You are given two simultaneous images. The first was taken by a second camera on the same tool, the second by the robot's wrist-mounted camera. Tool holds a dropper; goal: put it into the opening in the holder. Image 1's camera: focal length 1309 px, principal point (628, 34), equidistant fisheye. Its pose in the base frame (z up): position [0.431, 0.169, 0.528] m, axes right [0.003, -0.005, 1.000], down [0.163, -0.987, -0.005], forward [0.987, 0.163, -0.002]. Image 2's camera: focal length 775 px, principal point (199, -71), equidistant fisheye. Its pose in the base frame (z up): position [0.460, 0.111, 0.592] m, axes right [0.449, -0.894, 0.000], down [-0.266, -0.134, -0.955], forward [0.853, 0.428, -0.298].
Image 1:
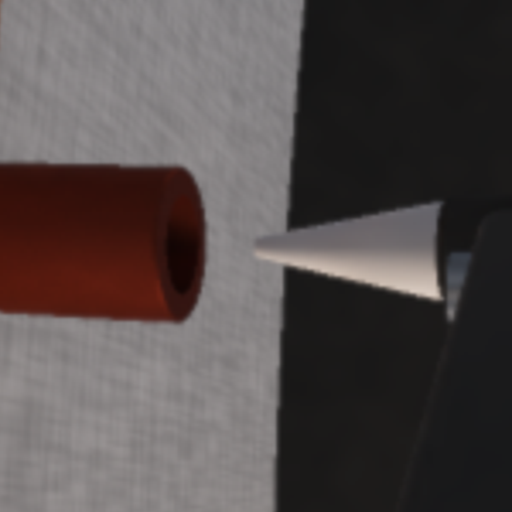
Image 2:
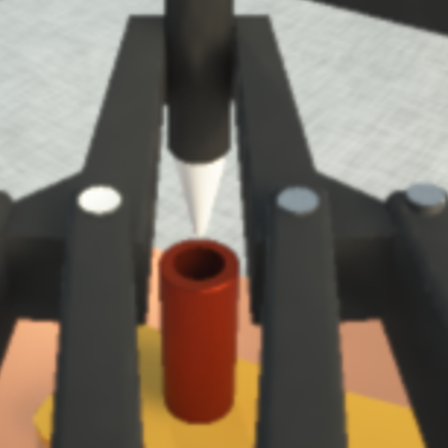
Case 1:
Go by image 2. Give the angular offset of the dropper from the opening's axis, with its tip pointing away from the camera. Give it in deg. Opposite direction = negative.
0
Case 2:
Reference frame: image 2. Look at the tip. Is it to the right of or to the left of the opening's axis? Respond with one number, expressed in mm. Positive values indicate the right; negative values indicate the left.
0.0
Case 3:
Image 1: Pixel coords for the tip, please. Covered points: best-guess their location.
(256, 247)
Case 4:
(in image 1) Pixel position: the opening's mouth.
(183, 244)
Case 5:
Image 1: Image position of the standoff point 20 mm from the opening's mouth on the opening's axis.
(353, 249)
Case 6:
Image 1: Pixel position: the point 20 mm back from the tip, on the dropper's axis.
(432, 250)
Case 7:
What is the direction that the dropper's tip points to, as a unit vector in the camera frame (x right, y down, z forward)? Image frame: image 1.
[-1.00, 0.00, 0.01]
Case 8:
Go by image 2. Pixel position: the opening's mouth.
(199, 263)
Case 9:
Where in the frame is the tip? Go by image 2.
(199, 232)
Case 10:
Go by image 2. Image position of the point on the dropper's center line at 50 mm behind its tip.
(199, 15)
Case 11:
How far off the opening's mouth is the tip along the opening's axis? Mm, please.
8.9 mm
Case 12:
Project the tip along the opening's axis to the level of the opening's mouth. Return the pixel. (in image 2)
(199, 263)
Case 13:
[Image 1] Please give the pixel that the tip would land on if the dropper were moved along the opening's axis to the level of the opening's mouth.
(183, 244)
